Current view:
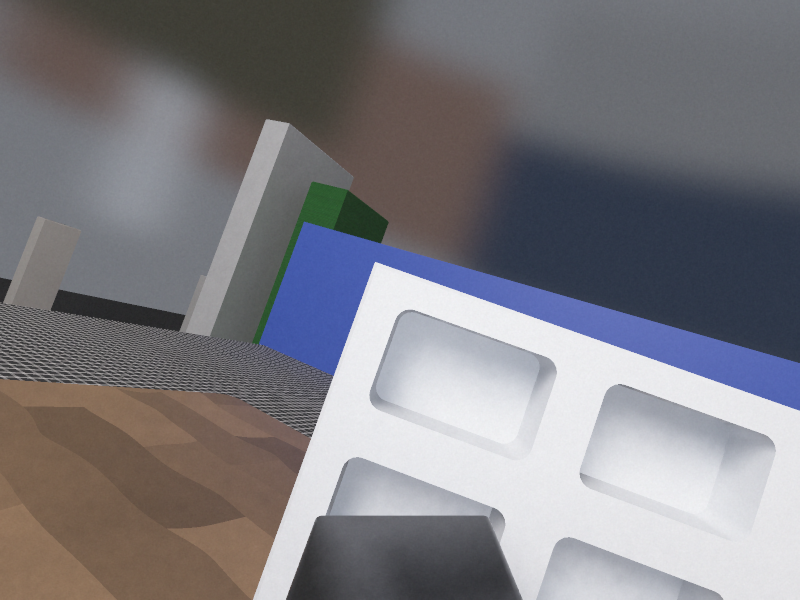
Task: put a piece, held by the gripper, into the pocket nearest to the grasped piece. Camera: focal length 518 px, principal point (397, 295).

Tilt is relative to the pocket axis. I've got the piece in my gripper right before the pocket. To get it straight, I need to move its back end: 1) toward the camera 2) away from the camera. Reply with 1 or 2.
1
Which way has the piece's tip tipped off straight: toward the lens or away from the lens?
Toward the lens, by 4°.
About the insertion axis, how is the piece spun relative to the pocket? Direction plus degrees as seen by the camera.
CCW 20°
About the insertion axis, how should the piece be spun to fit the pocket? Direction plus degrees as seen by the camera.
CW 20°
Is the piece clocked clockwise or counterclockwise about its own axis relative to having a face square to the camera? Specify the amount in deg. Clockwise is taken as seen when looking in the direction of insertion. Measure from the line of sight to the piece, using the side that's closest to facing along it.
clockwise, 1°
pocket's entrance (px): (409, 534)
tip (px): (402, 566)
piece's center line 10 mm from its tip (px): (403, 593)
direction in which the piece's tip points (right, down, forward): [0.00, 0.00, 1.00]
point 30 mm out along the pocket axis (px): (405, 599)
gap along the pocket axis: 17.3 mm
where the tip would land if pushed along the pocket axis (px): (405, 533)
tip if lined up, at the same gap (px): (407, 567)
